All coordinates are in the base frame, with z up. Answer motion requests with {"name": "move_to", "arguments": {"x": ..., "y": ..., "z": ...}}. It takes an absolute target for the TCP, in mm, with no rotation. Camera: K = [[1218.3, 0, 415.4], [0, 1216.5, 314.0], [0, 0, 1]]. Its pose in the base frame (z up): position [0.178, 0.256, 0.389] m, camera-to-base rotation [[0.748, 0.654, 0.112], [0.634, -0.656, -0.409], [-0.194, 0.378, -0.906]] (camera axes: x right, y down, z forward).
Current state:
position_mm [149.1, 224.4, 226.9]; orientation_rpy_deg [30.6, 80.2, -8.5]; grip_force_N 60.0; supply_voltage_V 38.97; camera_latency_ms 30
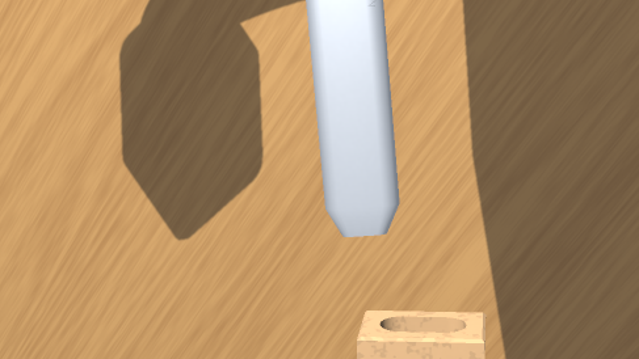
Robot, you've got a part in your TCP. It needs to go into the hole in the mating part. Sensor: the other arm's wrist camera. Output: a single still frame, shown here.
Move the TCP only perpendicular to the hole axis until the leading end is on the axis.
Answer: {"name": "move_to", "arguments": {"x": 155.5, "y": 230.1, "z": 229.3}}
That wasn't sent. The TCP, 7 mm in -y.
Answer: {"name": "move_to", "arguments": {"x": 149.1, "y": 217.4, "z": 226.9}}
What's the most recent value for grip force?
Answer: 60.0 N
